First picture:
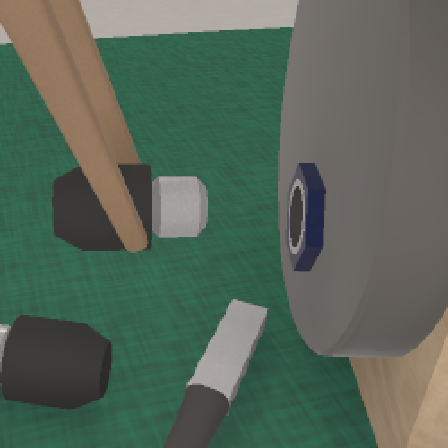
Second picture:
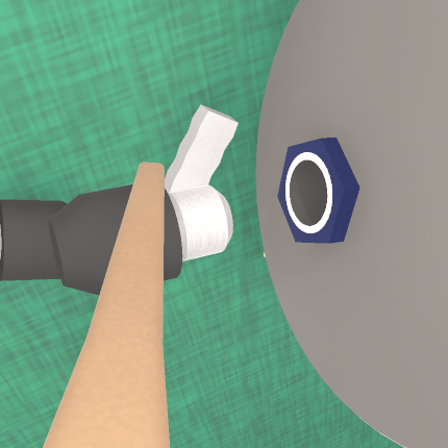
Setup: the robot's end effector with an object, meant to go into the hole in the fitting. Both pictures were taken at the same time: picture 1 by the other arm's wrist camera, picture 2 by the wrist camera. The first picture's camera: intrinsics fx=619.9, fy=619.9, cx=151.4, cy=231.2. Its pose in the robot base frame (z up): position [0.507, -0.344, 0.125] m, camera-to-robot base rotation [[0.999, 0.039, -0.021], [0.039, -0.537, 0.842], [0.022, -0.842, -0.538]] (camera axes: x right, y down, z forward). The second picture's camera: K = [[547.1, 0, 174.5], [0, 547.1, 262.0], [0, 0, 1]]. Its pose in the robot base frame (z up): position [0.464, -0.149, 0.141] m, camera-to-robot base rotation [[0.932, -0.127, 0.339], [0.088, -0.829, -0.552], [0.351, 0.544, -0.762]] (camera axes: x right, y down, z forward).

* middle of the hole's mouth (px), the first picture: (296, 216)
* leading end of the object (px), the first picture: (204, 206)
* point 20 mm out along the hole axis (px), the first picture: (218, 214)
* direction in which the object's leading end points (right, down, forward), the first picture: [1.00, -0.01, 0.08]
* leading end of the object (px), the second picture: (222, 216)
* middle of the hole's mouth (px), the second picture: (307, 193)
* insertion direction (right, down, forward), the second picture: [0.93, -0.13, 0.34]
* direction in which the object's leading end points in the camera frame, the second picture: [0.93, -0.22, 0.28]
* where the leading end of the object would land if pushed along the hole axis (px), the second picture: (312, 207)
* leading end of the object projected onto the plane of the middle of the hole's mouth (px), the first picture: (299, 210)

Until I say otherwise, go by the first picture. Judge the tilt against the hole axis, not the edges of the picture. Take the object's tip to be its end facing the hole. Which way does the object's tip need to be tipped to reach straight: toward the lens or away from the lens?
Toward the lens, by 6°.

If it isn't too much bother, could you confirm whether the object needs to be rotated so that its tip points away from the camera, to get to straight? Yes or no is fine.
No

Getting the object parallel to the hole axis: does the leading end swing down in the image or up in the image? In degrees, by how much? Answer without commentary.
down, 3°

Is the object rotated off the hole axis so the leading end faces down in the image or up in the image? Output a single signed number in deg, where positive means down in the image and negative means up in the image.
-3

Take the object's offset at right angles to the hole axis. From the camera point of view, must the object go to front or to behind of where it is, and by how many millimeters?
To behind, 3.4 mm

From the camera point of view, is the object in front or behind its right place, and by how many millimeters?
In front, 3.4 mm

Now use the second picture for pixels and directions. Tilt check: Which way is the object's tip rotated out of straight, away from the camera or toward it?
The tip is rotated 3° toward the camera.
